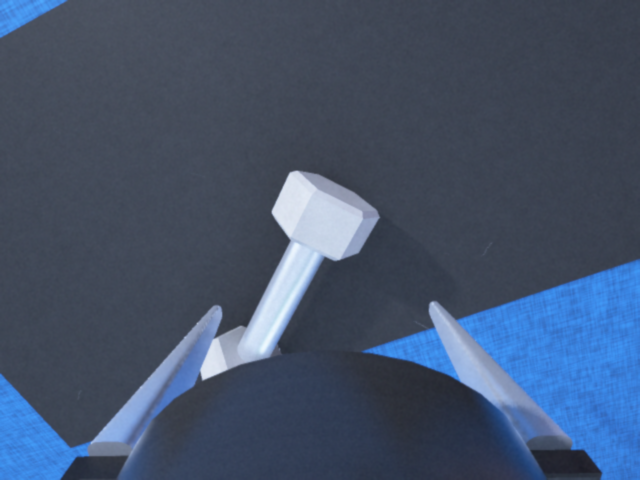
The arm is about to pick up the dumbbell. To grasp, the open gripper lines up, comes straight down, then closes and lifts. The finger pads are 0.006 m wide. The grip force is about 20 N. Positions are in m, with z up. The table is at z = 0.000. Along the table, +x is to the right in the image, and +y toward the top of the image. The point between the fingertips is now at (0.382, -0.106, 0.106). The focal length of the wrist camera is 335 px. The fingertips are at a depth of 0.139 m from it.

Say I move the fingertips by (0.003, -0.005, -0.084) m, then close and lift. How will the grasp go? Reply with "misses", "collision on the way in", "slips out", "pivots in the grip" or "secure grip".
pivots in the grip
